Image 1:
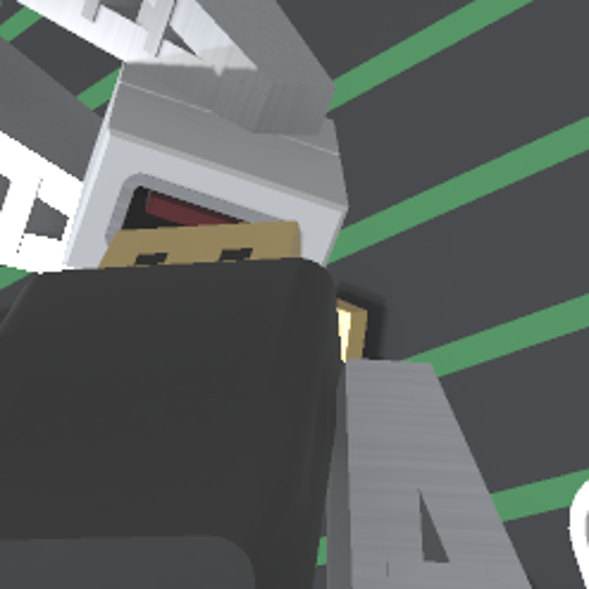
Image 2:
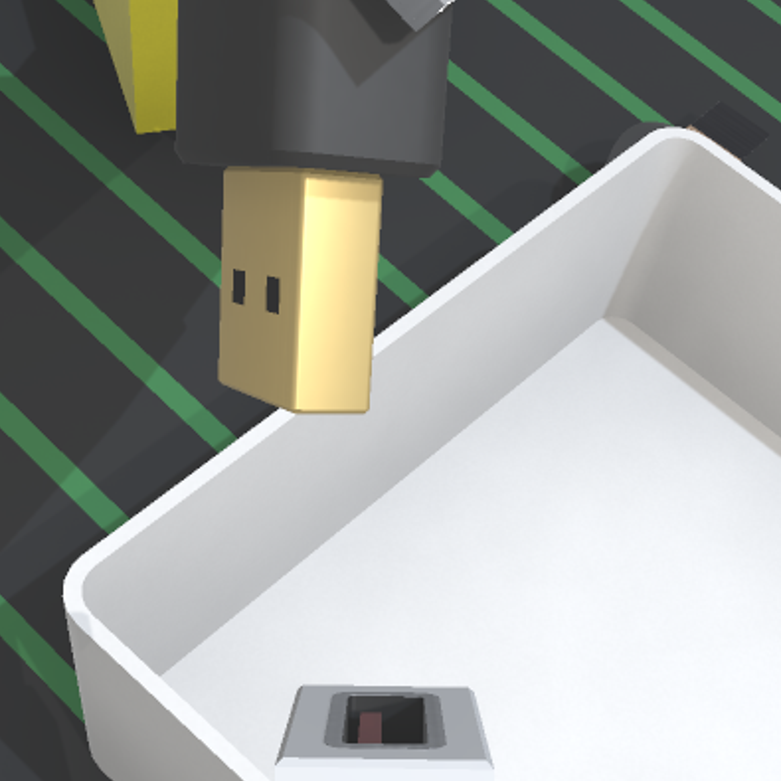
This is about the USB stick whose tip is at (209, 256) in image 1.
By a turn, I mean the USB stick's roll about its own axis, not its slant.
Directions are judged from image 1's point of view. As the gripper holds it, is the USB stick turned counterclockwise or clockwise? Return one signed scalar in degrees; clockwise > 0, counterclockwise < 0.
-10
